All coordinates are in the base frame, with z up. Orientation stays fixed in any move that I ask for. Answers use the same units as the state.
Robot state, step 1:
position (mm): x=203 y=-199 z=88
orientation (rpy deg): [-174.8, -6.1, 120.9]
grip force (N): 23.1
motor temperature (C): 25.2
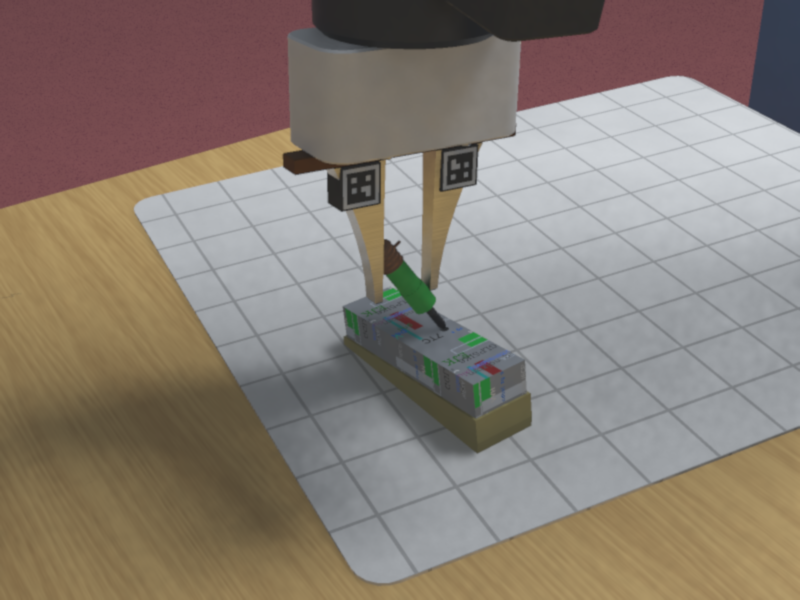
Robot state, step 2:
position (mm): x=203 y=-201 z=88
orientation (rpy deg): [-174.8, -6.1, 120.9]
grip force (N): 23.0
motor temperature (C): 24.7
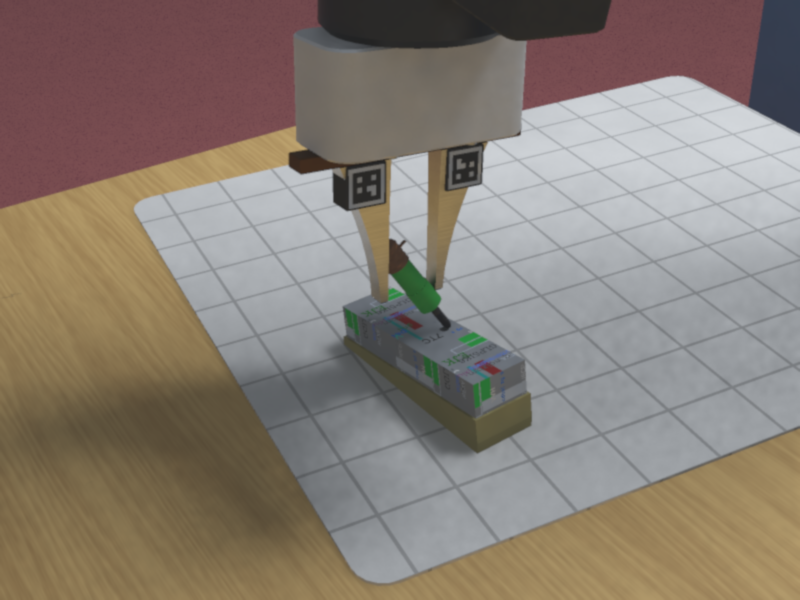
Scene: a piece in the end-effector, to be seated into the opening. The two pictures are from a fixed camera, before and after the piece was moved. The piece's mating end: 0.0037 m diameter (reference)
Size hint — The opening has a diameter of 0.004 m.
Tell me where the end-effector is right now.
x=203 y=-201 z=88
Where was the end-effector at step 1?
x=203 y=-199 z=88
